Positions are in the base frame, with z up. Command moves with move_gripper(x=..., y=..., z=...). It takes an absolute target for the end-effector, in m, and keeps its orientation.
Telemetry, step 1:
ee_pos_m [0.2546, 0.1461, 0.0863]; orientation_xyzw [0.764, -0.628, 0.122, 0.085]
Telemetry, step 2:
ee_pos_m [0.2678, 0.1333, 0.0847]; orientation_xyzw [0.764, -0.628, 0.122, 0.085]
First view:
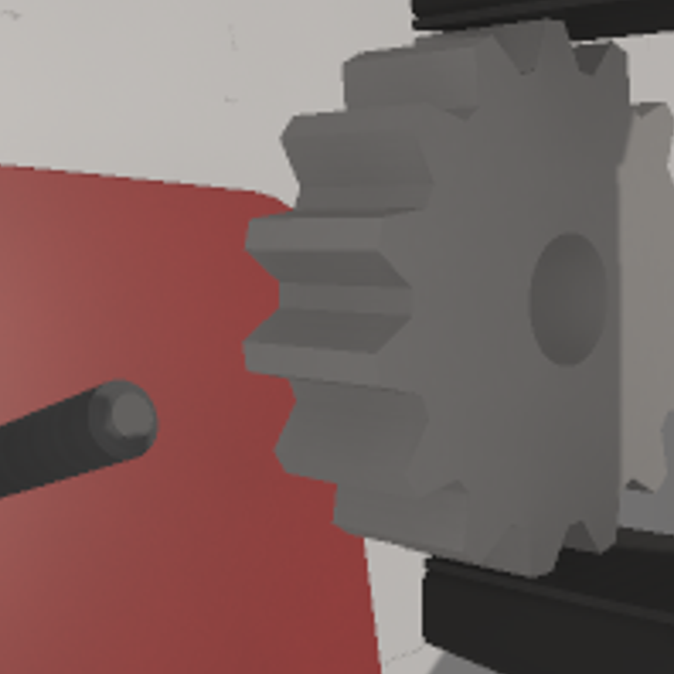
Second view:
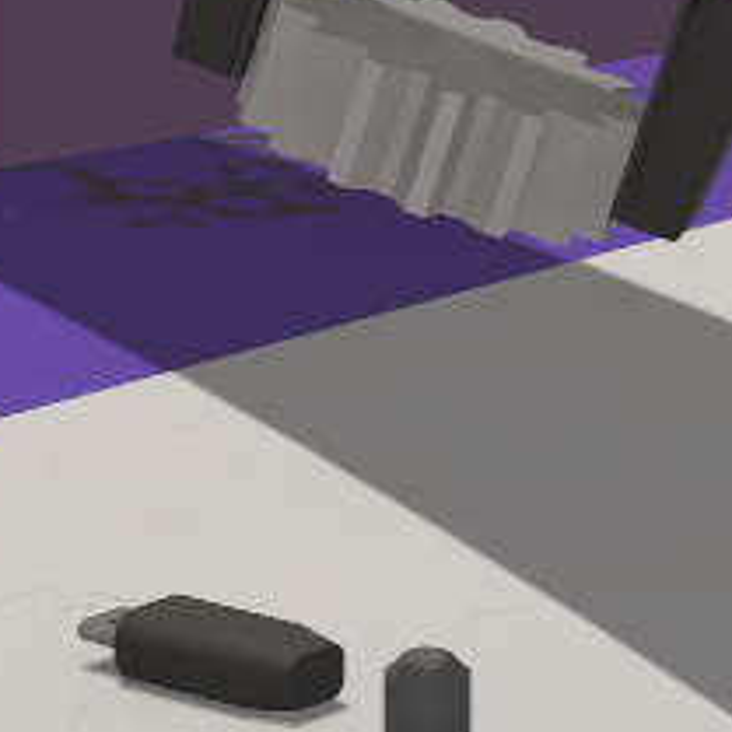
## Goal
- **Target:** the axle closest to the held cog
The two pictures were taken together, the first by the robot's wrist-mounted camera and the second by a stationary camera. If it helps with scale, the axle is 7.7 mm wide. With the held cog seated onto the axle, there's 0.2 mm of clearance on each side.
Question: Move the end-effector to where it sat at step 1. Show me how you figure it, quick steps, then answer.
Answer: Now at [0.2678, 0.1333, 0.0847]
Move by [-0.0132, 0.0128, 0.0016]
x: 0.2678 - 0.0132 = 0.2546
y: 0.1333 + 0.0128 = 0.1461
z: 0.0847 + 0.0016 = 0.0863
Answer: move_gripper(x=0.2546, y=0.1461, z=0.0863)

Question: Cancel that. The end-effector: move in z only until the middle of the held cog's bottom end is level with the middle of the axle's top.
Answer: move_gripper(x=0.2678, y=0.1333, z=0.0403)

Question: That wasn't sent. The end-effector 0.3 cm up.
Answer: move_gripper(x=0.2678, y=0.1333, z=0.0877)
